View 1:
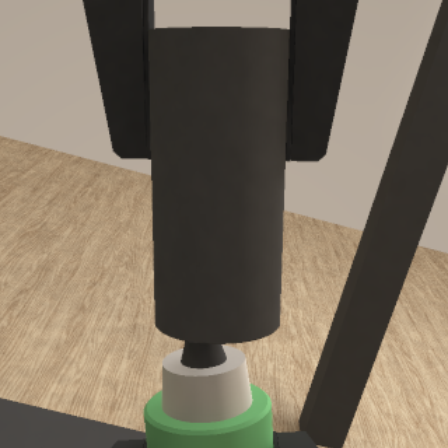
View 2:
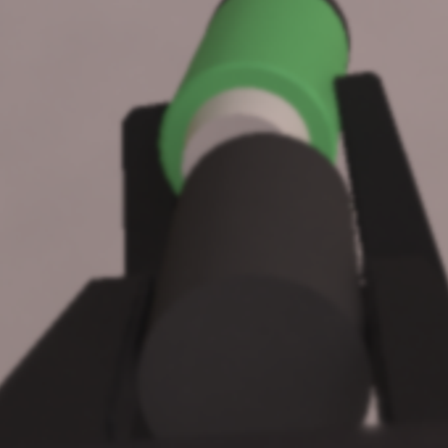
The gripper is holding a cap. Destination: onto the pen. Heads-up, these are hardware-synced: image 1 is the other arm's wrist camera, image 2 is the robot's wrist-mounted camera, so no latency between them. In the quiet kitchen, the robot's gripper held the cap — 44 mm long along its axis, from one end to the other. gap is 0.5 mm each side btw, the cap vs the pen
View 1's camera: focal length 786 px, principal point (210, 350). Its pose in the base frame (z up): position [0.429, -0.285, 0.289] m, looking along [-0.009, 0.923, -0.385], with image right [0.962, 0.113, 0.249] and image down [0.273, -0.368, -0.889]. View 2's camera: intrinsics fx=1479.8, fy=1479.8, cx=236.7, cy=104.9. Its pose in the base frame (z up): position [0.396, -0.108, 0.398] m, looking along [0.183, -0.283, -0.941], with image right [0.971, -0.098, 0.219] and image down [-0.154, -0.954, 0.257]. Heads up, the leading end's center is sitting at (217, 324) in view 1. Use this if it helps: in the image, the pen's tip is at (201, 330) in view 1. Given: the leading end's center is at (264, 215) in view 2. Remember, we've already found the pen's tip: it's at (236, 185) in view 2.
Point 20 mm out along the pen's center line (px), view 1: (191, 209)
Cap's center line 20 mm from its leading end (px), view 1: (218, 198)
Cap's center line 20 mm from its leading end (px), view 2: (260, 281)
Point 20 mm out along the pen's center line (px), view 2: (216, 253)
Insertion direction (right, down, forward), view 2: [0.10, -0.29, 0.95]
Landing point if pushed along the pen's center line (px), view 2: (266, 209)
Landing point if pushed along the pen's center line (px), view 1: (218, 336)
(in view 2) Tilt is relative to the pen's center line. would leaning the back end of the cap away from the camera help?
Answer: yes
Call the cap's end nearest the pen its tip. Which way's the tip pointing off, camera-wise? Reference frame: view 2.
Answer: Away from the camera.
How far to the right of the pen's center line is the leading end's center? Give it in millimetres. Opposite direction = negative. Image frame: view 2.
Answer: 3.9
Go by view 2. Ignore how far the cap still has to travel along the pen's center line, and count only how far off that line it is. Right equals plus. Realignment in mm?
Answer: -3.9 mm
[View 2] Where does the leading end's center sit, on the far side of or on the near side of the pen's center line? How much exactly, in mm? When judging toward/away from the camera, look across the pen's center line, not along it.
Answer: 1.8 mm to the far side
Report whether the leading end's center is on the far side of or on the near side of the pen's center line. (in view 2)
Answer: Far side
